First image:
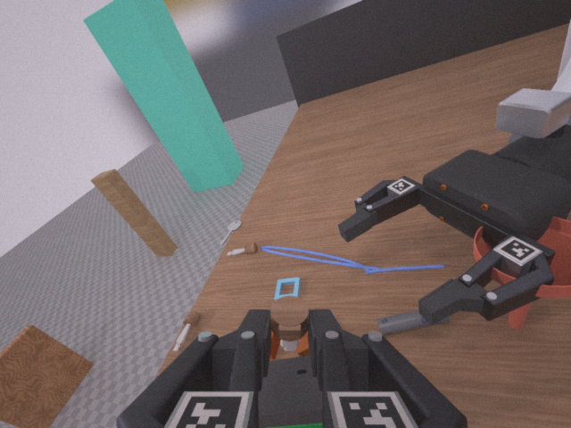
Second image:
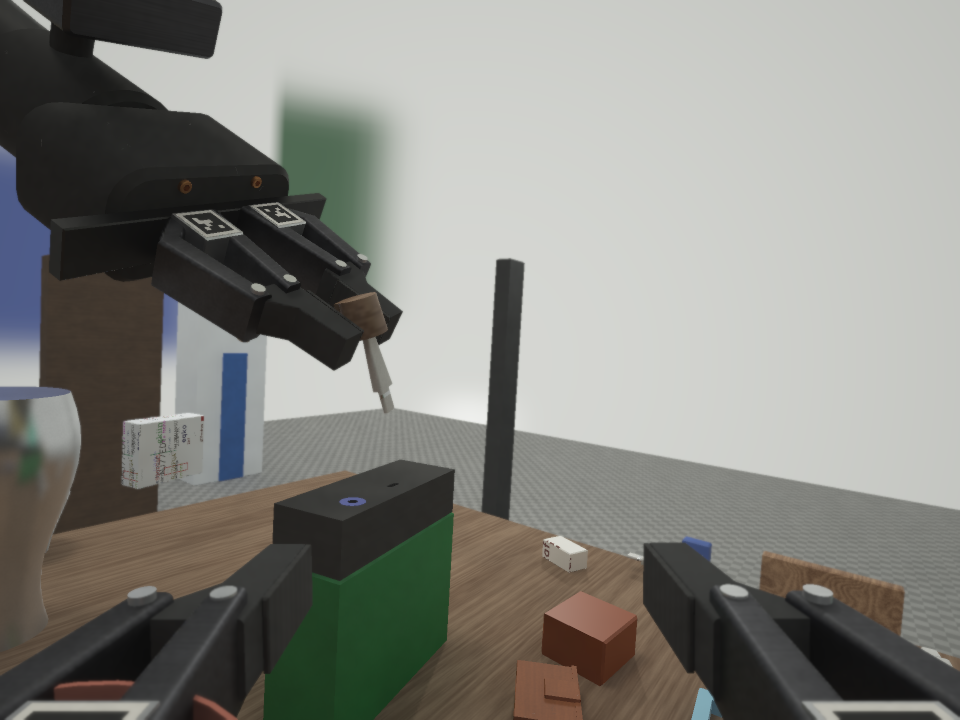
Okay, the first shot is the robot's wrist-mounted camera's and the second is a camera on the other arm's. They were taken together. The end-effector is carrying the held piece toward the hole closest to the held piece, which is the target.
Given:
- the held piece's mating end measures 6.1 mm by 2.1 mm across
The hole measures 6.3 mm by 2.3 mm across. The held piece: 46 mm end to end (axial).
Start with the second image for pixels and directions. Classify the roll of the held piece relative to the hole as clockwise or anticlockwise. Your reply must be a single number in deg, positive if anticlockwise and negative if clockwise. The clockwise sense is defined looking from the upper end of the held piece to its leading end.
0
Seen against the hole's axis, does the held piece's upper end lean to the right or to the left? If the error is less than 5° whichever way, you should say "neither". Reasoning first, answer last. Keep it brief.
Leading end at (389, 410)
30 mm back along its center line: (368, 338)
If it were straight, that would be at (393, 334)
The difference has a component of 23.5 px to the left
At about 2.62 px/mm, that's 23.5 / 2.62 = 9.0 mm
Its upper end leans asin(9.0 / 30) = 17° that way, so its leading end points to the right
So: left
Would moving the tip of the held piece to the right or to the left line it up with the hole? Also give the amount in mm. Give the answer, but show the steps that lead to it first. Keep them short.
Leading end at (389, 410), hole at (392, 484)
Gap along the axis ≈ 30.3 mm
Pushed straight in, it lands at (385, 485)
Its miss has a component of 7.1 px to the left
Scale that way ≈ 2.52 px/mm
Offset = 7.1 / 2.52 = 2.8 mm
So: right, 2.8 mm
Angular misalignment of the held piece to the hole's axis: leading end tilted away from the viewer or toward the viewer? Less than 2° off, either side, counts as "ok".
away
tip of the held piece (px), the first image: (289, 349)
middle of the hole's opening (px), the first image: (301, 371)
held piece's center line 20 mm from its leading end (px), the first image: (289, 334)
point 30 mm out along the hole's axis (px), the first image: (285, 347)
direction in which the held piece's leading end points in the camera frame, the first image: [0.01, 0.71, 0.70]
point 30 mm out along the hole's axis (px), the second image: (396, 410)
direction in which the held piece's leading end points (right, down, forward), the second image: [0.22, 0.94, 0.27]
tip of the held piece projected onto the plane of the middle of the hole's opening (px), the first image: (306, 373)
